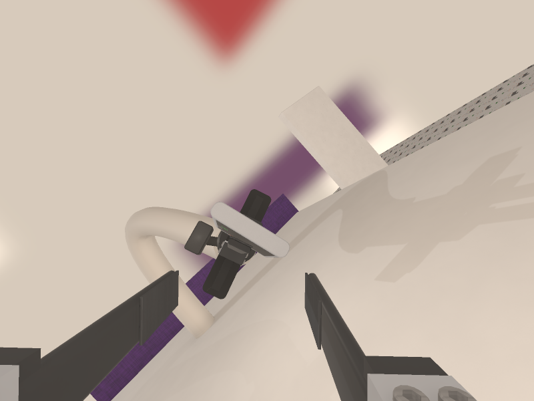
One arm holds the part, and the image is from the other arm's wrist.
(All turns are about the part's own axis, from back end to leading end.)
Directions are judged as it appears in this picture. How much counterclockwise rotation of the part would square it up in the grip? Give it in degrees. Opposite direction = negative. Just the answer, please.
5
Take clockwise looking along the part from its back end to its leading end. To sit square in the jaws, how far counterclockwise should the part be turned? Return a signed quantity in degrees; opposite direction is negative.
-5
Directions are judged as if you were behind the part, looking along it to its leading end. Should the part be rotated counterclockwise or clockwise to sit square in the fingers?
Clockwise
